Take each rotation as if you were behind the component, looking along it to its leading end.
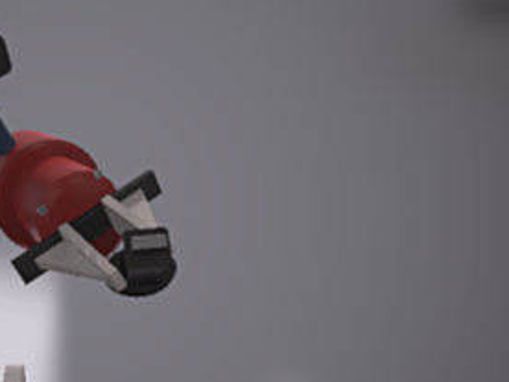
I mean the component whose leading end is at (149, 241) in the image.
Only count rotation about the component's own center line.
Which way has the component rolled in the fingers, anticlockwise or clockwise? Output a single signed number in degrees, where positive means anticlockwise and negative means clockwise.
31.0
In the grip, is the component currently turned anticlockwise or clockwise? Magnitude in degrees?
Anticlockwise, 31.0 degrees
